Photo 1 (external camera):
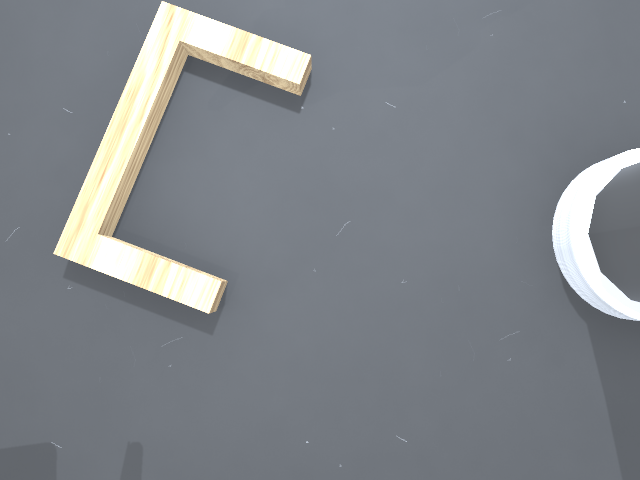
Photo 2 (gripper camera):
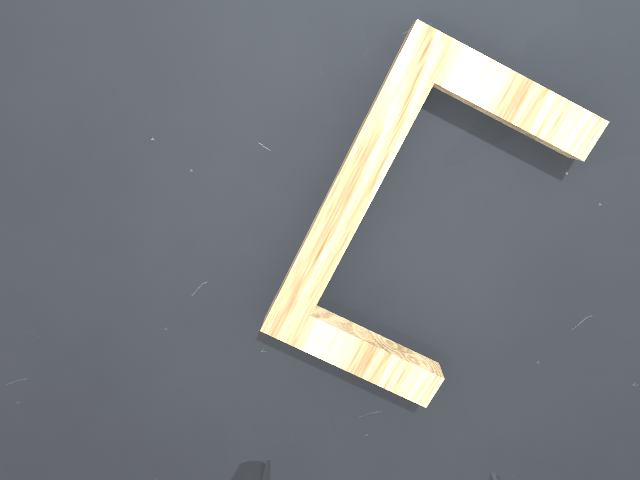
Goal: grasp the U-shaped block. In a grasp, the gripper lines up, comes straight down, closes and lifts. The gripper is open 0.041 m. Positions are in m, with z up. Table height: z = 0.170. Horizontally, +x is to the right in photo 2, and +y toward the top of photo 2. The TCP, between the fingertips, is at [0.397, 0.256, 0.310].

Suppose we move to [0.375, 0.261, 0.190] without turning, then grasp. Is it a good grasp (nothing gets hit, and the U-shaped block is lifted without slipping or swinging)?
No.
